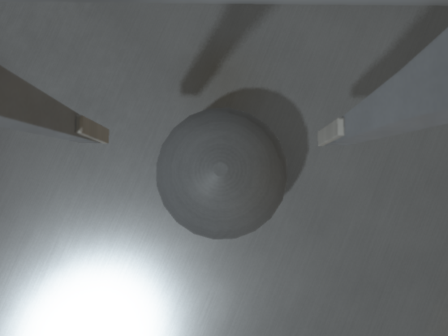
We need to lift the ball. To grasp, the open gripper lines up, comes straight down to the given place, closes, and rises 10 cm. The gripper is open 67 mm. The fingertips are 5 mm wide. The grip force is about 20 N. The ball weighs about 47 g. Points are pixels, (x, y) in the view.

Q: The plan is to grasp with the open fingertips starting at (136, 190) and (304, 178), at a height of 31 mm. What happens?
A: It's held firmly, and lifts cleanly.
